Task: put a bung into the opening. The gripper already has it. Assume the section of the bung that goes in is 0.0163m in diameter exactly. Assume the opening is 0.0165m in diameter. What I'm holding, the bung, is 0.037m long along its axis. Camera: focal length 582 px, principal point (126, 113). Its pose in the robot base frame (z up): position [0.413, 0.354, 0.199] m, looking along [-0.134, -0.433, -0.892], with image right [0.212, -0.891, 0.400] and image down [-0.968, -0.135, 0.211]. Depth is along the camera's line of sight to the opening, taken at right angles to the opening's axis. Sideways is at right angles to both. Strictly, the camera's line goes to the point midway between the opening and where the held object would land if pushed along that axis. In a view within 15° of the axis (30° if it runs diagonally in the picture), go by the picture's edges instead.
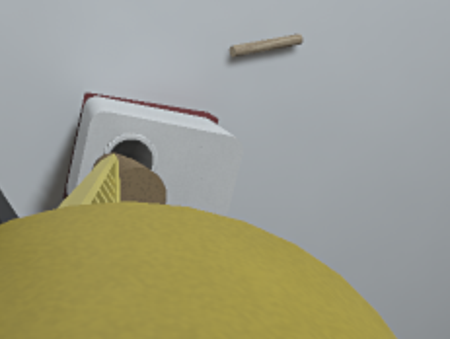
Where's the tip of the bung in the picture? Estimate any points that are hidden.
(111, 172)

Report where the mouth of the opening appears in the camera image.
(130, 161)

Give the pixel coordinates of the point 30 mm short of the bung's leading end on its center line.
(131, 192)

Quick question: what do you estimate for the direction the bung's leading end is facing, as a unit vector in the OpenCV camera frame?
[-0.22, -0.10, 0.97]

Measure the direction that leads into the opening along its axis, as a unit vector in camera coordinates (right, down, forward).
[-0.13, -0.16, 0.98]

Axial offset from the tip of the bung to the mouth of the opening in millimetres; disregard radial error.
Can't tell exactly at this size: about 3 to 25 mm. A closer look would settle it.

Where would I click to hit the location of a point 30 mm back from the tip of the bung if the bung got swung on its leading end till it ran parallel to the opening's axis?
(121, 199)

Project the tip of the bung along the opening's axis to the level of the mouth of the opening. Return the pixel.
(107, 162)

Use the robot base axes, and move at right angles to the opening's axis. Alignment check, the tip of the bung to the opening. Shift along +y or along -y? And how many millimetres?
-y, 7.9 mm

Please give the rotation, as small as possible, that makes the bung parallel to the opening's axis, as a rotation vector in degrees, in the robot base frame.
[-4, -5, 1]

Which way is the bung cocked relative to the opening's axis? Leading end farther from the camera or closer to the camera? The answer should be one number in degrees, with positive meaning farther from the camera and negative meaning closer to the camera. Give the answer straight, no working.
1.3

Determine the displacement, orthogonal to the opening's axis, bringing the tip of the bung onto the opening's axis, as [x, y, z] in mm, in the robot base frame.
[2.0, -7.9, 2.4]

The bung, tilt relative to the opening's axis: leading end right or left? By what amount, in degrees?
left, 6.4°

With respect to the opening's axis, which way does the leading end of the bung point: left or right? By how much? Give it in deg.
left, 6.4°

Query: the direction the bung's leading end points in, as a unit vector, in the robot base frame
[-0.08, -0.21, -0.97]
